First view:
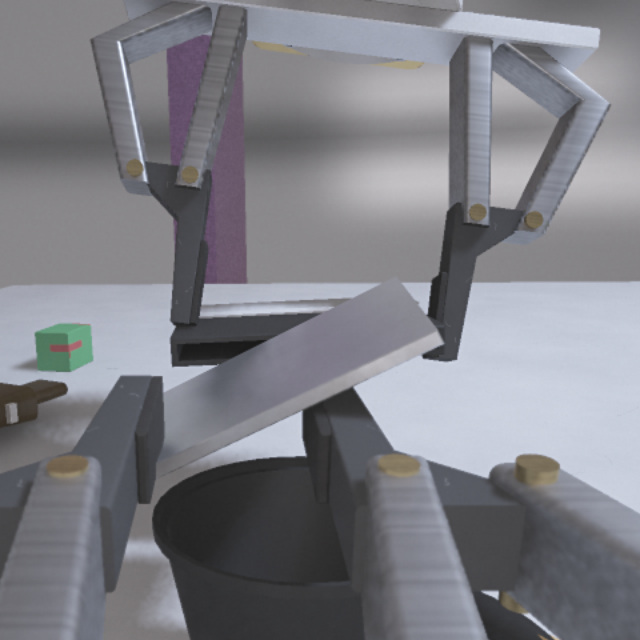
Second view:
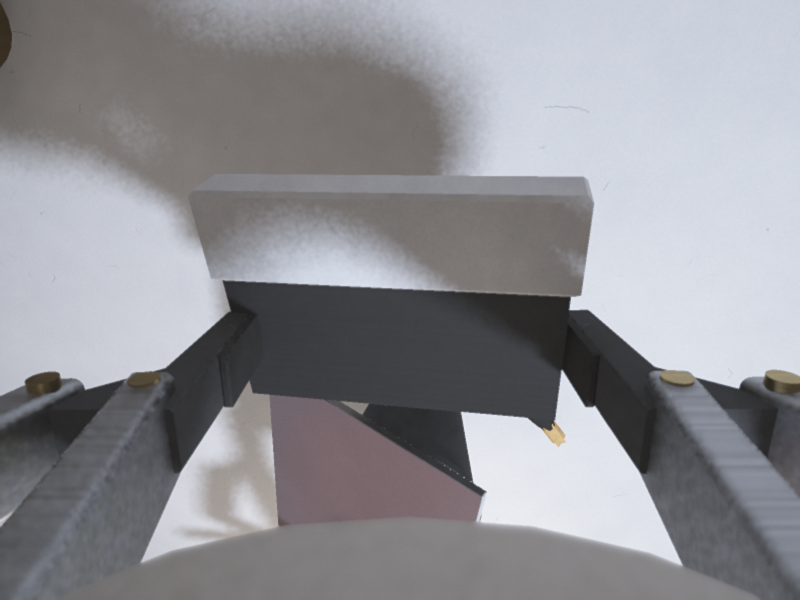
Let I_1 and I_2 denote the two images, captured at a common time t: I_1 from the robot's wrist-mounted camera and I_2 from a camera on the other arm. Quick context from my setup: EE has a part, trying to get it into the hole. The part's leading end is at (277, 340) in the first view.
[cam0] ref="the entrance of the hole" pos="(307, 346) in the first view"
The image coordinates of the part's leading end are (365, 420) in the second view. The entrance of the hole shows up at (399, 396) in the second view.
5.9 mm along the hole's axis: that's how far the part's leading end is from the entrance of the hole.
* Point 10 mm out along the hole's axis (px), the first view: (311, 354)
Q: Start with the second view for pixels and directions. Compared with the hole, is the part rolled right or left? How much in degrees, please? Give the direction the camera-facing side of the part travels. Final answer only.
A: 25° left
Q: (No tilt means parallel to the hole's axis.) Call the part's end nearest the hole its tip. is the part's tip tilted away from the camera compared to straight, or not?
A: no
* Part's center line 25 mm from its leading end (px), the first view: (267, 361)
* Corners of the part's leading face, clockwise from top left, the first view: (165, 391), (394, 277), (398, 285), (169, 398)
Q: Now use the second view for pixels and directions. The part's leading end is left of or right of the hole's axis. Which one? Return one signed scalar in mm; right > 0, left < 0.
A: -8.4
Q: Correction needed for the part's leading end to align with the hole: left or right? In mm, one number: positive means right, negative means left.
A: 8.4
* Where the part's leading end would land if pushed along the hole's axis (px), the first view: (276, 336)
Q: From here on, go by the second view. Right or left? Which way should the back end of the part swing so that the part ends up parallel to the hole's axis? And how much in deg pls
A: 8° right
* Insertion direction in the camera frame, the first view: [0.00, -0.20, 0.98]
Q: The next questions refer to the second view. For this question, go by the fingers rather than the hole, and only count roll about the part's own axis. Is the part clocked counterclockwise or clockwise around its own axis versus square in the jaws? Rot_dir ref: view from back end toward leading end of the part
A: Counterclockwise
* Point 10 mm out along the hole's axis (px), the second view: (401, 427)
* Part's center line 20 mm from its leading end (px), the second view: (361, 476)
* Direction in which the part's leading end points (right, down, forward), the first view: [0.14, -0.20, 0.97]
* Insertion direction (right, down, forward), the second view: [-0.06, -0.84, -0.54]
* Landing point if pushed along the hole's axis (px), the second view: (363, 402)
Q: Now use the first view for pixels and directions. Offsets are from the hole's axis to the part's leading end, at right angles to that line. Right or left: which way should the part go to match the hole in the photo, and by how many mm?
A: Right, 8.0 mm
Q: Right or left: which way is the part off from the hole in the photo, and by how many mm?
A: Left, 8.0 mm
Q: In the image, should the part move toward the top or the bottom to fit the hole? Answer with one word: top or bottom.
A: bottom
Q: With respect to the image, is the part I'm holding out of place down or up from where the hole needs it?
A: up
